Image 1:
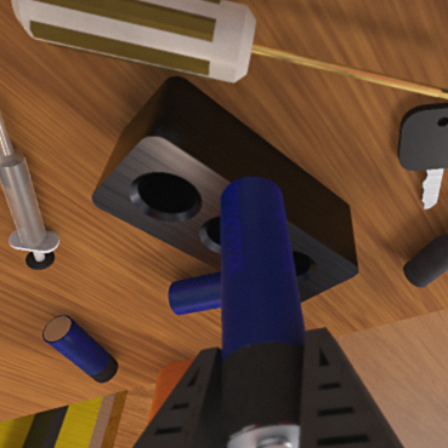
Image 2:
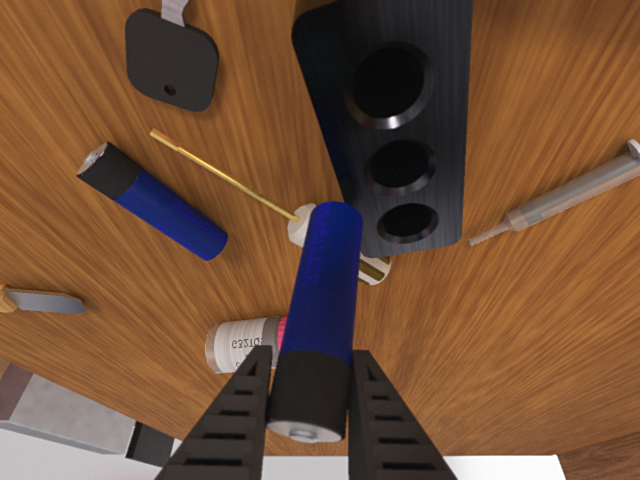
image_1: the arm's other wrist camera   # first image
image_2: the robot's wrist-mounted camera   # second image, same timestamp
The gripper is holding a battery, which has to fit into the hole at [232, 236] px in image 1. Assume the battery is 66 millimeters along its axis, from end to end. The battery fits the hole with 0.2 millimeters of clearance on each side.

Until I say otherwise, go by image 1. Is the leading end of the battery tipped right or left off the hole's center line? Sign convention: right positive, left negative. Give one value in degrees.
-7
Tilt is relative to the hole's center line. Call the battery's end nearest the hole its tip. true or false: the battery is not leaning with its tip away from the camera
false
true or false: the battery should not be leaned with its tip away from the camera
true
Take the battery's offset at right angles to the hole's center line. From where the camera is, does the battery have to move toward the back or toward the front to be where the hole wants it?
back
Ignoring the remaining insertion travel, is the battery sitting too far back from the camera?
No.
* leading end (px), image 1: (251, 199)
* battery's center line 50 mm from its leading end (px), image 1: (266, 362)
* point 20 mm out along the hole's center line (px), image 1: (225, 286)
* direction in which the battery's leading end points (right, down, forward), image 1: [-0.11, -0.69, 0.71]
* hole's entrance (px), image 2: (399, 169)
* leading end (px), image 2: (336, 220)
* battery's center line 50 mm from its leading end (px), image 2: (314, 364)
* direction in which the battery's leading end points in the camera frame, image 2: [0.14, -0.75, 0.64]
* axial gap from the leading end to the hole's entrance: 6 mm
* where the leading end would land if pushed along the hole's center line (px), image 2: (335, 208)
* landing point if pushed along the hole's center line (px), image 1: (252, 186)
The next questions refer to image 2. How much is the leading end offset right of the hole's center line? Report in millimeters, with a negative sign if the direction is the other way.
-22
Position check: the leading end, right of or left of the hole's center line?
left
